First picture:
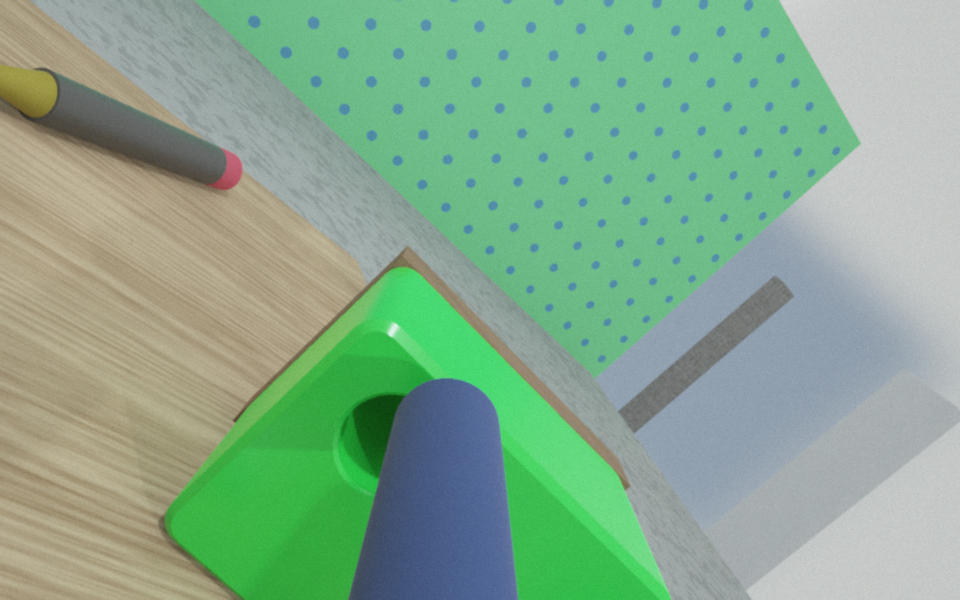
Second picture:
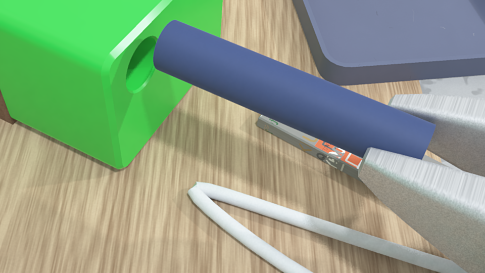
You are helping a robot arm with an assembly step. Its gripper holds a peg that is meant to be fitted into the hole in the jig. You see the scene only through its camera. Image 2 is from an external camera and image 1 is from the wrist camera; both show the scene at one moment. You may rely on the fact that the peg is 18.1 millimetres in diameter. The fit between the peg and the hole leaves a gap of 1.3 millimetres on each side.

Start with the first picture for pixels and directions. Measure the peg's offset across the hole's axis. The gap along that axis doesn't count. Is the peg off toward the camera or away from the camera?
toward the camera
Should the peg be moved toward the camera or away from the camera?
away from the camera
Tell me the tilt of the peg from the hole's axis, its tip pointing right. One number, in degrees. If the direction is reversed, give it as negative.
0.0
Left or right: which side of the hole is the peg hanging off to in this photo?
right
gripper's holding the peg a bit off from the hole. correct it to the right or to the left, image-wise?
to the left
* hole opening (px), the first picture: x=392, y=448
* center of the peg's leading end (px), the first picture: x=446, y=428
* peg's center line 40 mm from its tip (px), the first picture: x=437, y=557
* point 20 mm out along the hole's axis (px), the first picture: x=380, y=500
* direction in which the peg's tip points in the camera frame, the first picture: [0.00, -0.23, 0.97]
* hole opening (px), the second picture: x=143, y=64
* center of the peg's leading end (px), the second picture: x=167, y=45
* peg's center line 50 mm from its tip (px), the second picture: x=301, y=101
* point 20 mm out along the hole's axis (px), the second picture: x=191, y=85
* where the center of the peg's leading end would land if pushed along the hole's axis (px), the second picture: x=143, y=35
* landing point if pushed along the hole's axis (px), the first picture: x=448, y=408
